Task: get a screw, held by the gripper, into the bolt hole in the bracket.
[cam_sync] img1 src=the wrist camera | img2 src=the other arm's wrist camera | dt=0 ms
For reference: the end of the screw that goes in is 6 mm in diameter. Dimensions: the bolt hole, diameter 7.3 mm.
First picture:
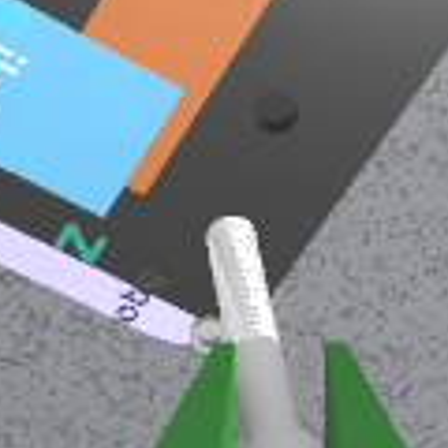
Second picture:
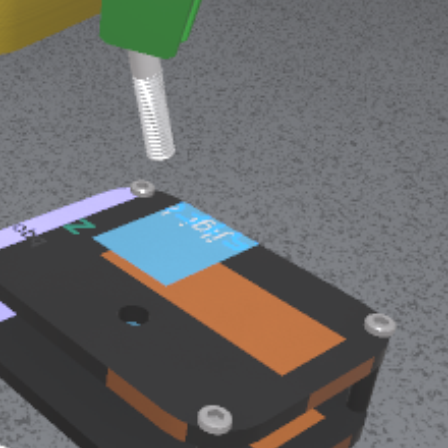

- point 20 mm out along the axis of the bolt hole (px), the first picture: [283, 170]
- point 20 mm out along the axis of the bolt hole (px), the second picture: [143, 238]
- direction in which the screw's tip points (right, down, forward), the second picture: [0.24, 0.81, 0.54]
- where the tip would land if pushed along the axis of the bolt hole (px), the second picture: [142, 297]
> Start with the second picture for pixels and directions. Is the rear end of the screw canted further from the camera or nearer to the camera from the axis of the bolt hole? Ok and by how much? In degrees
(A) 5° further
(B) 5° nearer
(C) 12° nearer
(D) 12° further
B
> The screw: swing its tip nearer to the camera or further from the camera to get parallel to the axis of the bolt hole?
nearer
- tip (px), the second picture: [160, 153]
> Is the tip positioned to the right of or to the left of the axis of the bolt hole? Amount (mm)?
right, 1.4 mm
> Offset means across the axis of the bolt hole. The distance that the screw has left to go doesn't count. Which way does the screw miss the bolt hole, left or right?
right
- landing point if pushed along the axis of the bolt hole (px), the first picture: [227, 112]
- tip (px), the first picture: [230, 232]
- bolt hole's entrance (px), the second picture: [134, 314]
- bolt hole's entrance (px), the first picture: [275, 112]
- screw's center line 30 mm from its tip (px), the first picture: [272, 442]
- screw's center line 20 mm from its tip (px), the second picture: [145, 67]
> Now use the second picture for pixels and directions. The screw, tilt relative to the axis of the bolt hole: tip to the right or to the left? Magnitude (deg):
right, 15°
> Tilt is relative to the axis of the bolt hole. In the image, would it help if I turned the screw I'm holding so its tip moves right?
No
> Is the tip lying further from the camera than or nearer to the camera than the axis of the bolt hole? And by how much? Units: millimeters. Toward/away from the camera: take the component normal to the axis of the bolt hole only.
further, 7.4 mm
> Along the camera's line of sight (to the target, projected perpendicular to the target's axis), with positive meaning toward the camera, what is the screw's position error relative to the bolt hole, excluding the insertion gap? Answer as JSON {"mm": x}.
{"mm": -7.4}
